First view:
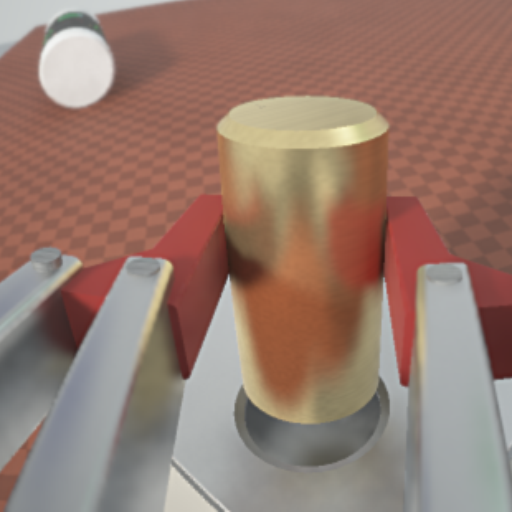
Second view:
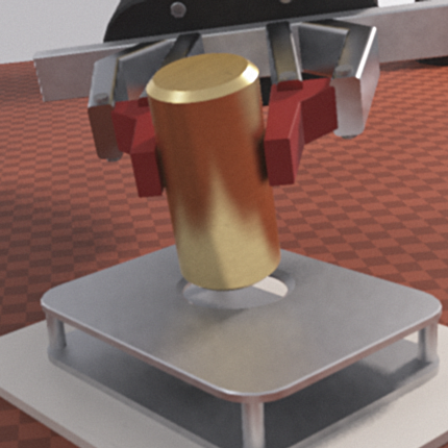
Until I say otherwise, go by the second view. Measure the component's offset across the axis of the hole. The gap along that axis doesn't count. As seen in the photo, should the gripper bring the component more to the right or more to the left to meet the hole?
It should bring it more to the right.

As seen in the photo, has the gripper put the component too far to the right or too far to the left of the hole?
It has put it too far to the left.

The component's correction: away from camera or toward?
Away from the camera.

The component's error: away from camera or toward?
Toward the camera.

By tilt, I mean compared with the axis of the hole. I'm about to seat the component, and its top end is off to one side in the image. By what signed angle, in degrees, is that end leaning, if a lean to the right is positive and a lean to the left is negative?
-5°

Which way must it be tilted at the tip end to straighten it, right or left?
left

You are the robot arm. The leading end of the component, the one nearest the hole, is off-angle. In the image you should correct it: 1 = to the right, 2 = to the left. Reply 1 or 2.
2

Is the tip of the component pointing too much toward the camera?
No

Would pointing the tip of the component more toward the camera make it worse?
No
